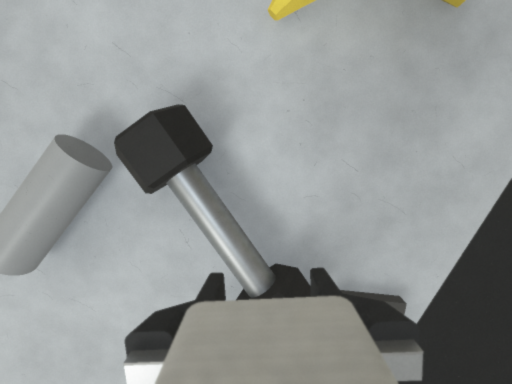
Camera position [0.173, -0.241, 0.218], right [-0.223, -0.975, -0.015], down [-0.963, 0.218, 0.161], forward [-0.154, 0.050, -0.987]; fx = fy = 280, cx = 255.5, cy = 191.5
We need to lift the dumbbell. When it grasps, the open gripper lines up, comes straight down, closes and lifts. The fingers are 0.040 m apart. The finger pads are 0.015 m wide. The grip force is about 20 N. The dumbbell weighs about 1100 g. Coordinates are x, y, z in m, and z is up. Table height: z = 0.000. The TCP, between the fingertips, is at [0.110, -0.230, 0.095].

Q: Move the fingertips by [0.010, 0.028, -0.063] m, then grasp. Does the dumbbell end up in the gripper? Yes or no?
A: No

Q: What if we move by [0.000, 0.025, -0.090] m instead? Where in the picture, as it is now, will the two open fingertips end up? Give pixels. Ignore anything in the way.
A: [208, 236] and [258, 234]

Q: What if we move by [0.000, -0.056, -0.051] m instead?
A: [319, 229] and [383, 226]

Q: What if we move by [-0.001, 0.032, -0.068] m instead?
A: [193, 249] and [249, 246]

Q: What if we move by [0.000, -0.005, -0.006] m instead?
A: [236, 279] and [318, 275]

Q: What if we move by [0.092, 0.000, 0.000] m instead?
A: [172, 86] and [267, 80]

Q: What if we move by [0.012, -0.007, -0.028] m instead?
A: [238, 241] and [309, 237]

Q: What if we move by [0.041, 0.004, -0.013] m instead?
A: [199, 199] and [280, 195]

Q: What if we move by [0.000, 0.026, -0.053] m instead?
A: [196, 255] and [256, 252]
